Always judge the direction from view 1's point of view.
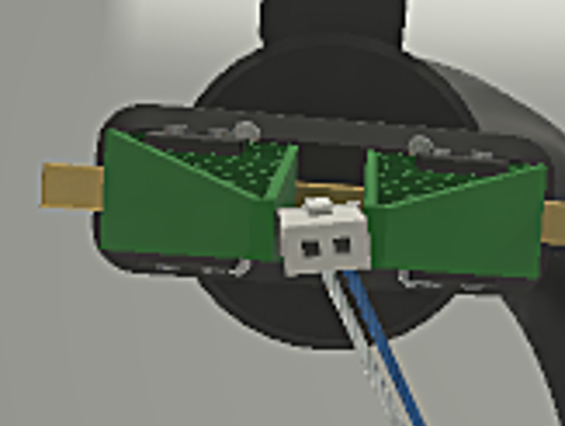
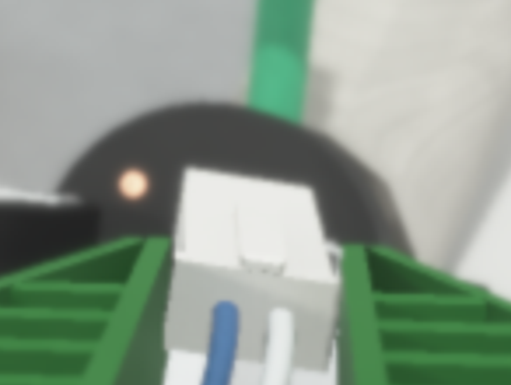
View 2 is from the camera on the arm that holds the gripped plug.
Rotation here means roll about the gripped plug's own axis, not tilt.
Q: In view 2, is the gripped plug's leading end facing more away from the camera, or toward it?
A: Away
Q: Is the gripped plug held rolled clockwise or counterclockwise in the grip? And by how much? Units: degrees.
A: Counterclockwise, 9°
